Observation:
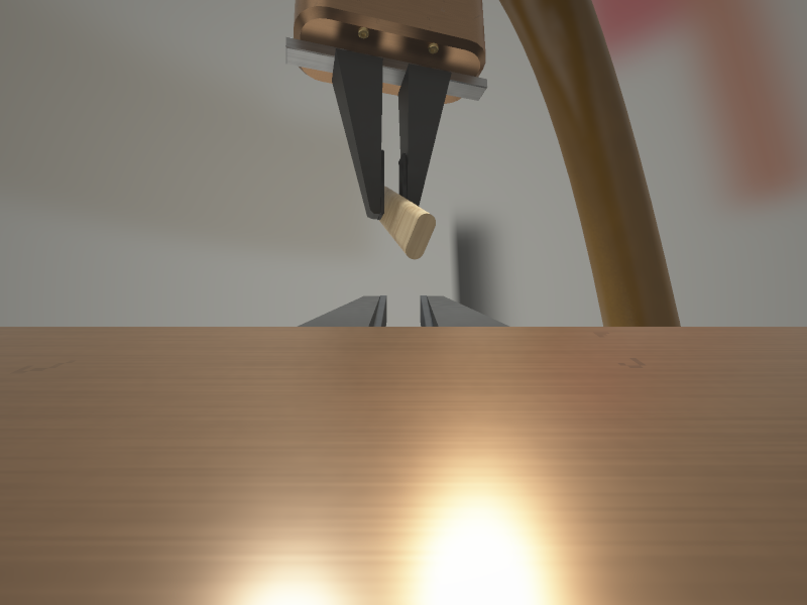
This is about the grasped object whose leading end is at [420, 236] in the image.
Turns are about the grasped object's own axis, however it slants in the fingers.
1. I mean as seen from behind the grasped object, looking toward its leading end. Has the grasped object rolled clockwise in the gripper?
no
